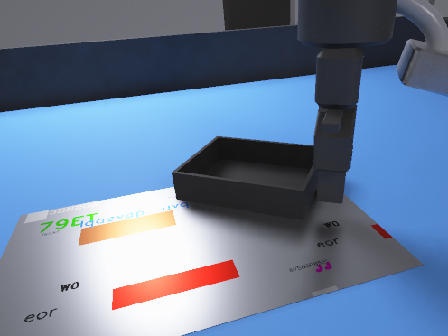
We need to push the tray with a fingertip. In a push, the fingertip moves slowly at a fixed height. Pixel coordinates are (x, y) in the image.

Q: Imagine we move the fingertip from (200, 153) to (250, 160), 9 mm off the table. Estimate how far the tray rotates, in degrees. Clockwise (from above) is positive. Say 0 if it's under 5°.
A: 21
